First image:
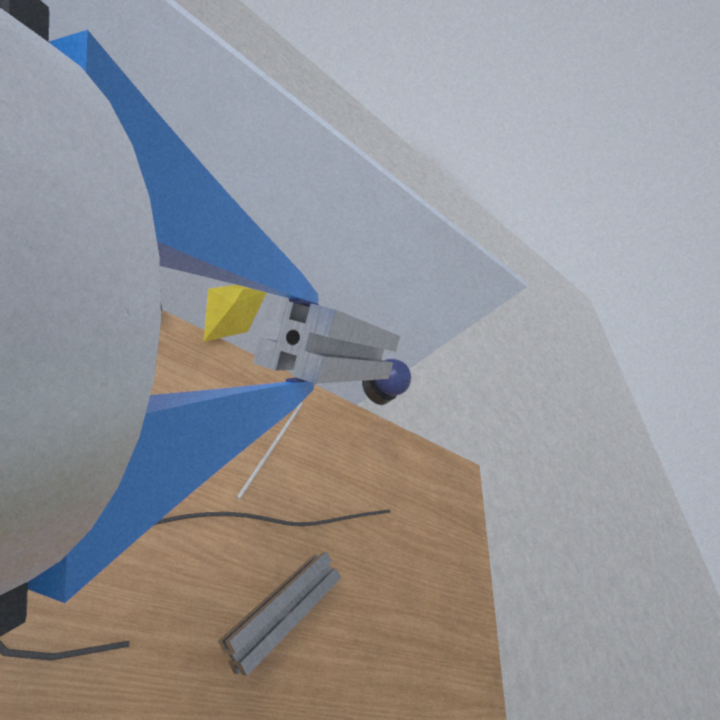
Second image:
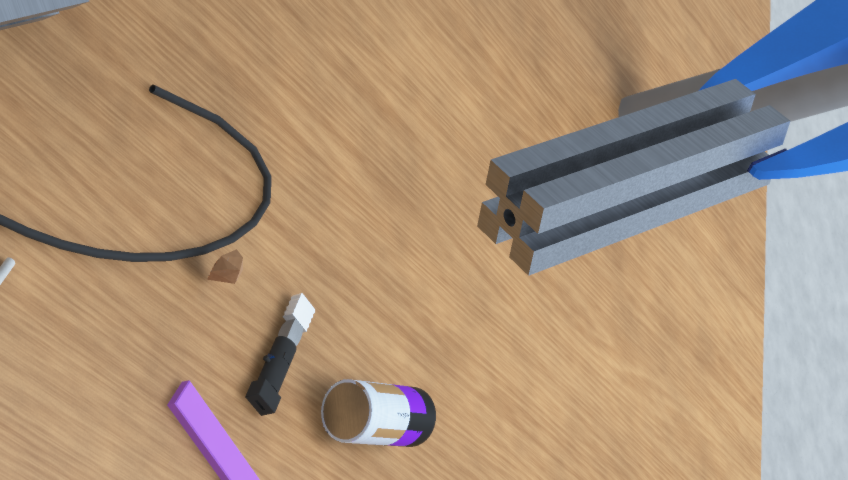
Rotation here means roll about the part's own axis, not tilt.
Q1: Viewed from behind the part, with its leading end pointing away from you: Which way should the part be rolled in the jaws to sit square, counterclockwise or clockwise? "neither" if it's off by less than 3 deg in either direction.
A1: Counterclockwise
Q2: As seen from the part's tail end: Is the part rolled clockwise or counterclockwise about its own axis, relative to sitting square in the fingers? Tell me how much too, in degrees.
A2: Clockwise, 12 deg
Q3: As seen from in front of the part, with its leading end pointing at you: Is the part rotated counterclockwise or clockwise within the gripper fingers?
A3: Counterclockwise
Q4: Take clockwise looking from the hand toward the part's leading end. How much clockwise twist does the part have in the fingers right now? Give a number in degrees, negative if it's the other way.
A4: 12
